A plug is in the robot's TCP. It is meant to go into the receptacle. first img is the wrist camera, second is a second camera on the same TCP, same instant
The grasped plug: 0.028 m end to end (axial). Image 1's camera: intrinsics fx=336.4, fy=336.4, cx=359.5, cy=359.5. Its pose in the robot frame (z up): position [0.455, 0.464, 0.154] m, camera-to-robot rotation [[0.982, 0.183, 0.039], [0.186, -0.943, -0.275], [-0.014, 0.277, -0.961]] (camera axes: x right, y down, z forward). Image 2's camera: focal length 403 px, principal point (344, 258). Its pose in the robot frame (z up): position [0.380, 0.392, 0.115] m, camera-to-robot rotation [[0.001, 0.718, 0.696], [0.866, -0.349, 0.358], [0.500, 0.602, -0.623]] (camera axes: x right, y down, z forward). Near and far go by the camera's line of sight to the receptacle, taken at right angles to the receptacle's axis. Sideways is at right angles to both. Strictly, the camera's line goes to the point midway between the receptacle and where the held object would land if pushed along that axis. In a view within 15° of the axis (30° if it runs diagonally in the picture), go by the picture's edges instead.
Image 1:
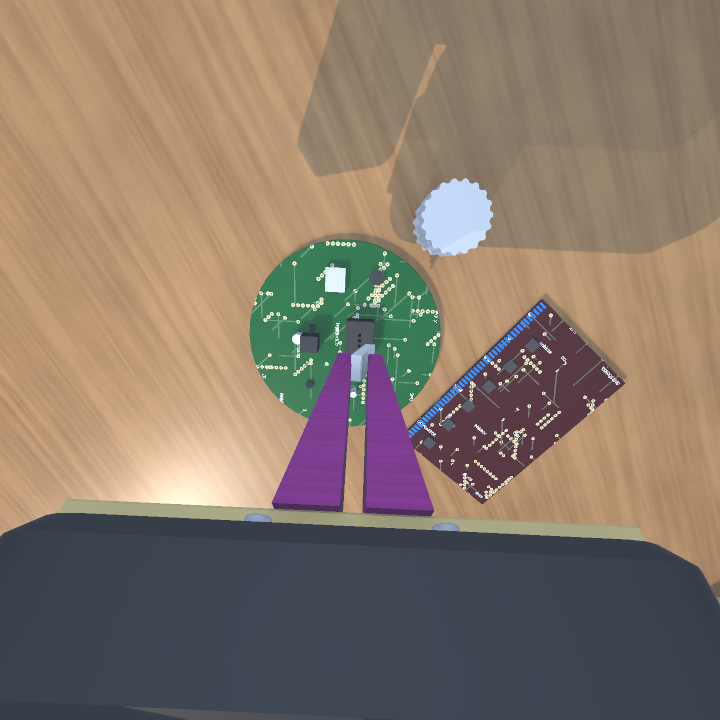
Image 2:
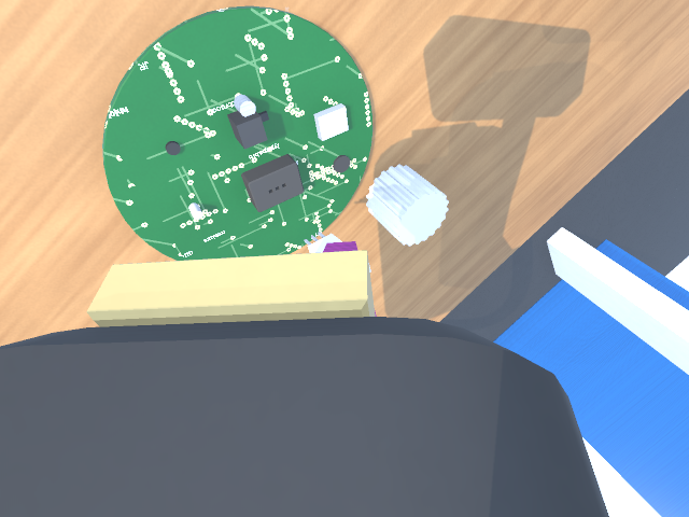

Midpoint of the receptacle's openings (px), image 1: (359, 340)
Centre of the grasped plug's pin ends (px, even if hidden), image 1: (373, 352)
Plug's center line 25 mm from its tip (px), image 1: (357, 366)
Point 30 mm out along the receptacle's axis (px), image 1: (358, 358)
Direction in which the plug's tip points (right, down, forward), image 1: [0.24, -0.21, 0.95]
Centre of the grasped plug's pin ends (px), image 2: (312, 236)
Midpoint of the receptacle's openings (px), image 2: (277, 188)
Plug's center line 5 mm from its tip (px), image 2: (319, 242)
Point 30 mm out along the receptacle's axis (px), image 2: (317, 238)
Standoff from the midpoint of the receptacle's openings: 22.6 mm
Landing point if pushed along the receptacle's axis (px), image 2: (283, 200)
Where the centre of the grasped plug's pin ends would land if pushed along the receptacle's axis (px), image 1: (372, 339)
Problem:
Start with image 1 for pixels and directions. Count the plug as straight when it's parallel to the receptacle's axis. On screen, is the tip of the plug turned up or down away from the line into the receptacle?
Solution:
down
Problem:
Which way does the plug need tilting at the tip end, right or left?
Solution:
Left
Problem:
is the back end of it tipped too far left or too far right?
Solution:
left
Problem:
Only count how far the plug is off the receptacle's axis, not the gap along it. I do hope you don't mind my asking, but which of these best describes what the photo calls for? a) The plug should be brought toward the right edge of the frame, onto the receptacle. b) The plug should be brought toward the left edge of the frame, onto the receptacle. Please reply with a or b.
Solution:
b
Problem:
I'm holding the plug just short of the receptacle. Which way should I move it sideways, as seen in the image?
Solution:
Left.
